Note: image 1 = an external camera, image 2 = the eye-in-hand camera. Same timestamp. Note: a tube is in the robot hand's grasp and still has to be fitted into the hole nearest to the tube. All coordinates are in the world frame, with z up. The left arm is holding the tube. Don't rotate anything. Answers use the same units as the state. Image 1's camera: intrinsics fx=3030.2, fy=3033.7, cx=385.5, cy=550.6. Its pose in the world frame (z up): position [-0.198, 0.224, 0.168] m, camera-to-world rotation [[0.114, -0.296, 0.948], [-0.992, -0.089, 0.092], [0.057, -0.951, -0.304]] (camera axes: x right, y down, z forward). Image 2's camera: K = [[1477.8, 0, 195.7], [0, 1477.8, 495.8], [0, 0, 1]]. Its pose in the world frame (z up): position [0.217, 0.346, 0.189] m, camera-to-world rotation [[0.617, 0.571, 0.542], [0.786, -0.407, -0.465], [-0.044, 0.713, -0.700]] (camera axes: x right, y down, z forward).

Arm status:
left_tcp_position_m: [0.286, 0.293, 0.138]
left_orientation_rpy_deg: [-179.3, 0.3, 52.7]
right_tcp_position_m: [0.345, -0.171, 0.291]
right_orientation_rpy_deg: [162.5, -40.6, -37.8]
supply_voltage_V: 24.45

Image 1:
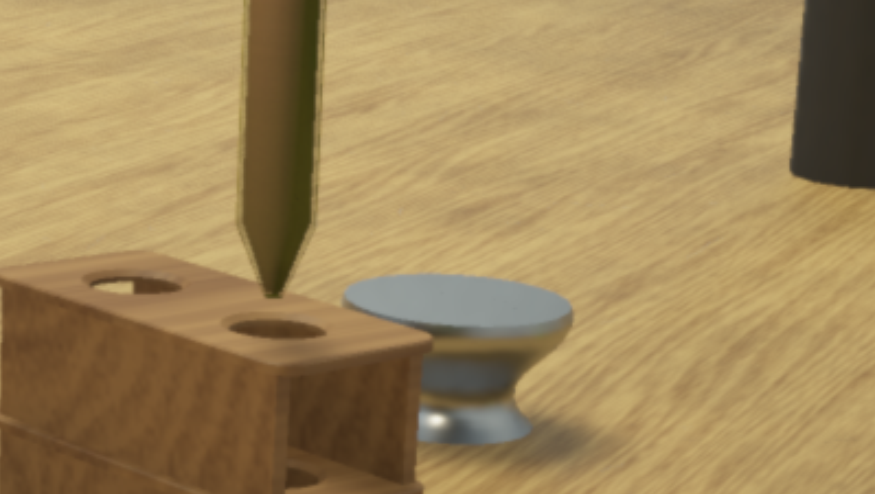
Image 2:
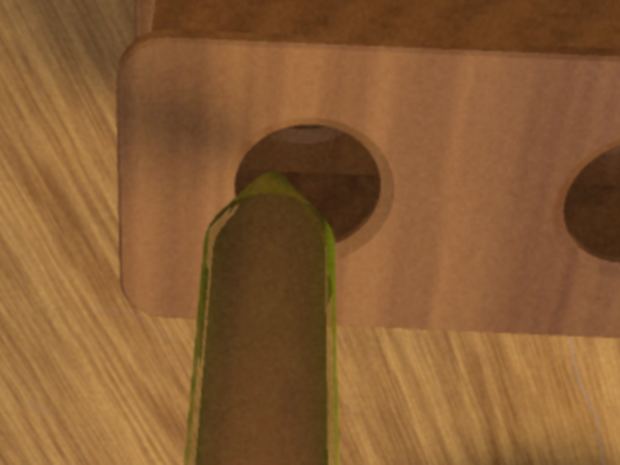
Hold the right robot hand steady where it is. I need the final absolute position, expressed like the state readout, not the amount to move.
[0.345, -0.171, 0.291]
